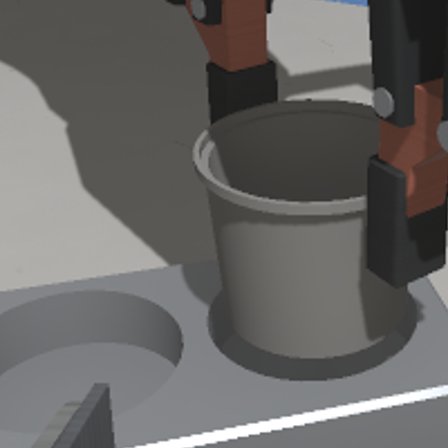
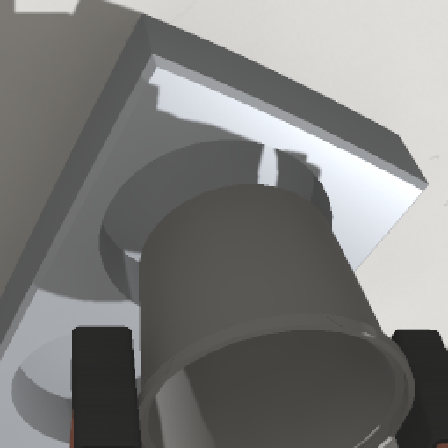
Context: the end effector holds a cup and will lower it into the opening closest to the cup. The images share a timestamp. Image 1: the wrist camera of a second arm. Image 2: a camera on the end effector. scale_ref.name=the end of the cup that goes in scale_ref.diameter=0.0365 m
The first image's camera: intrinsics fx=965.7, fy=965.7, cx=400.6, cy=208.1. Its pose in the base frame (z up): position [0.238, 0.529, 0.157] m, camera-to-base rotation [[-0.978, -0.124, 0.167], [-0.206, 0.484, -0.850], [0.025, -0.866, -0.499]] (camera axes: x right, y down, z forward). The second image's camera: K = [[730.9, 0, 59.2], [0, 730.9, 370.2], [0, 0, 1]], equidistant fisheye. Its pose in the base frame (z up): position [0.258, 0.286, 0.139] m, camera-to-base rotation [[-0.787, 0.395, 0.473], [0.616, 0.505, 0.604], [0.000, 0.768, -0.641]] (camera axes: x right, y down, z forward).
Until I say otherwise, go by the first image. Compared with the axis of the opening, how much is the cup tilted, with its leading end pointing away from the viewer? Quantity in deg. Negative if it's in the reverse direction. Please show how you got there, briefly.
If it were straight, the cup would be seen about 55° from end-on
It's seen about 54° from end-on
Its tail end leans 55 - 54 = 1° toward the viewer, so its leading end points away from the viewer
Answer: 1

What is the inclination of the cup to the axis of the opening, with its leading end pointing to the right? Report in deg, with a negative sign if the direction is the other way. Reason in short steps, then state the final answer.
Leading end at (316, 301)
30 mm back along its center line: (313, 171)
If it were straight, that would be at (313, 171)
The difference has a component of 0.3 px to the right
At about 5.32 px/mm, that's 0.3 / 5.32 = 0.1 mm
Its tail end leans asin(0.1 / 30) = 0° that way
Answer: 0

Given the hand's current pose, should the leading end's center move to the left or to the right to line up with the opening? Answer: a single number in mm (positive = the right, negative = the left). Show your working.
Leading end at (316, 301), opening at (313, 312)
Gap along the axis ≈ 5.3 mm
Pushed straight in, it lands at (316, 322)
Its miss has a component of 3.1 px to the right
Scale that way ≈ 4.82 px/mm
Offset = 3.1 / 4.82 = 0.6 mm
Answer: -0.6

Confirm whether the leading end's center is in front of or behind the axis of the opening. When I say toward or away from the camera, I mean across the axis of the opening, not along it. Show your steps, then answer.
The first image: leading end at (316, 301), opening at (313, 312)
The second image: leading end at (238, 265), opening at (218, 240)
Let g be the gap along the axis, d the offset away from the first image's camera, and s the offset to the right in the first image
s ≈ 0.6 mm
In the first image it looks 2.3 mm out along the axis: 0.81 g + 0.59 d = 2.3
In the second image it looks 5.3 mm out along the axis: 0.66 g - 0.61 d - 0.44 s = 5.3
Solving: g = 5.3 mm, d = -3.4 mm
Answer: in front

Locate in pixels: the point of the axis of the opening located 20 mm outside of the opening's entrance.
(311, 231)

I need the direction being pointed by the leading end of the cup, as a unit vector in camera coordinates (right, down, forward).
[-0.03, 0.86, 0.50]

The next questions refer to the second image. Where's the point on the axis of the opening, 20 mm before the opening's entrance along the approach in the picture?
(236, 318)

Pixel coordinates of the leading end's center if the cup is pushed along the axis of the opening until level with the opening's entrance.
(233, 246)
